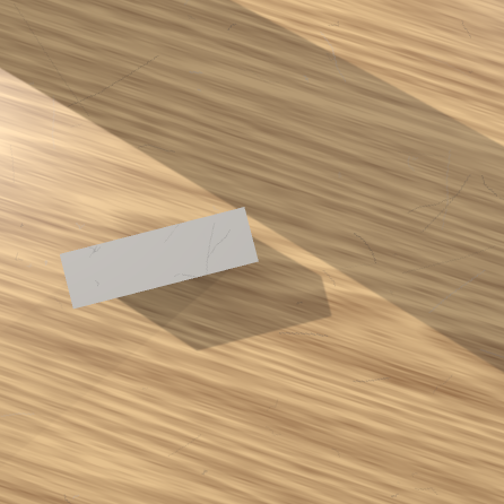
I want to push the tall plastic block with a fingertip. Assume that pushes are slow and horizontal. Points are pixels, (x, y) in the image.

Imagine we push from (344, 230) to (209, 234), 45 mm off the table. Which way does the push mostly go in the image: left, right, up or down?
left

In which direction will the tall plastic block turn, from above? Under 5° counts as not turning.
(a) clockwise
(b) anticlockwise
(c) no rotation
b
